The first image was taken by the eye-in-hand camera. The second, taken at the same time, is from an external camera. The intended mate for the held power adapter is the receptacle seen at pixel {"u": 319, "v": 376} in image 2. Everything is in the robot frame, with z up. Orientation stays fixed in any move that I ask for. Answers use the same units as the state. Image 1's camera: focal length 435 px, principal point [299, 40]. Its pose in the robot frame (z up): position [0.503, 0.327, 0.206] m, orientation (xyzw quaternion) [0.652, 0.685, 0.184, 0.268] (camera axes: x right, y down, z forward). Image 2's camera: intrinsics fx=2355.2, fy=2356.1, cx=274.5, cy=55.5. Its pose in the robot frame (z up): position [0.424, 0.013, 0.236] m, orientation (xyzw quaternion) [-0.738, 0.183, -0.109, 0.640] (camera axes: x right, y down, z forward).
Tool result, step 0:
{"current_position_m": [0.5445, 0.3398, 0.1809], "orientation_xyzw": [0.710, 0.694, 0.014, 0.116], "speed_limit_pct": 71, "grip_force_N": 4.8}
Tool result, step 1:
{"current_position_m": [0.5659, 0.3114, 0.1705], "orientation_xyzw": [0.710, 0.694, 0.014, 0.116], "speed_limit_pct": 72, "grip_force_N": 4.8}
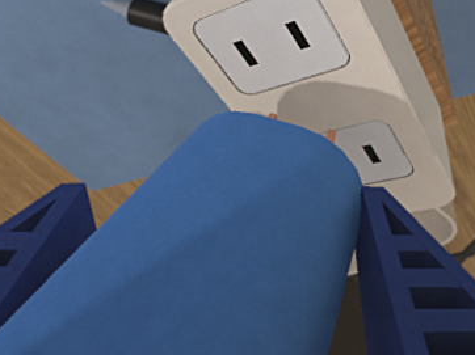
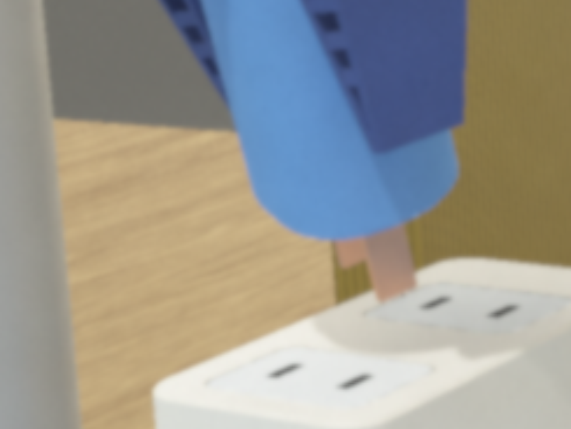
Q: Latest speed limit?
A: 72%

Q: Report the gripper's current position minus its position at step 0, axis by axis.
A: [0.0214, -0.0284, -0.0104]

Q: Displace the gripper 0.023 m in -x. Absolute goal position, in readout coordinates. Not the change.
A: [0.5429, 0.3114, 0.1705]
